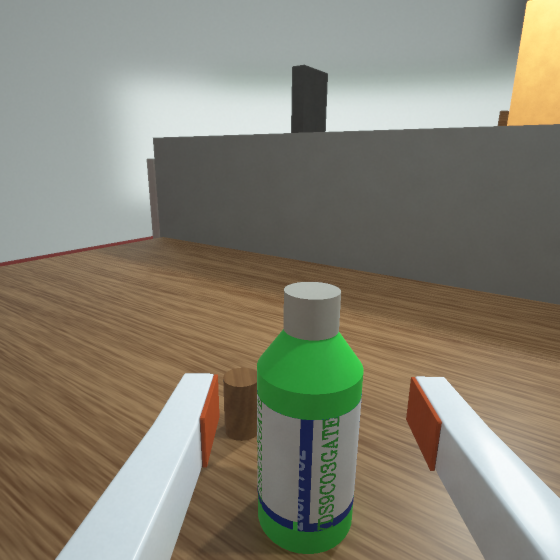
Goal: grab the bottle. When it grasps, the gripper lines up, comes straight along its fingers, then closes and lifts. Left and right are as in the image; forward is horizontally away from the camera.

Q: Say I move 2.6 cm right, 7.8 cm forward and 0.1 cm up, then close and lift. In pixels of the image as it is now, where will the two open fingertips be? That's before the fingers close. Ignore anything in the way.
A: (294, 306) and (412, 307)

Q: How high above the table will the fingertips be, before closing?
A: 12.8 cm

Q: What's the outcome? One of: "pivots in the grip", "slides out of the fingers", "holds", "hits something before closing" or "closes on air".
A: hits something before closing

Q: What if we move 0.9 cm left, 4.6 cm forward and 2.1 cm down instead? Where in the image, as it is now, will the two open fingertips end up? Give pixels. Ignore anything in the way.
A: (214, 378) and (348, 380)

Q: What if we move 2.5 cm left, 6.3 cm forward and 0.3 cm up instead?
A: (184, 312) and (311, 313)
